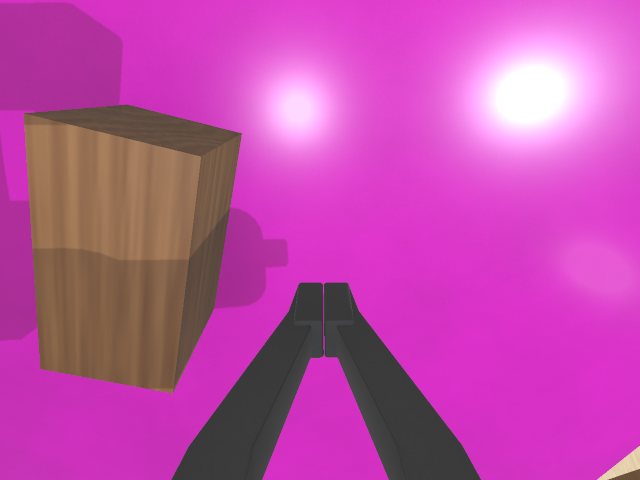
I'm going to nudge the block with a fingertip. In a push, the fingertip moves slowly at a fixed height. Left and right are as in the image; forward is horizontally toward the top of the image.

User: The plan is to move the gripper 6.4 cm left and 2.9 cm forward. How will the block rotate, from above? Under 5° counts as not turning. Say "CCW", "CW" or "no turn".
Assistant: CCW

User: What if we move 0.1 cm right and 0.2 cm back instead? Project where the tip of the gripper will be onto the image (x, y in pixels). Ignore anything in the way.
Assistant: [326, 302]

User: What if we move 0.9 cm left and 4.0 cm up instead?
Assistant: [289, 385]
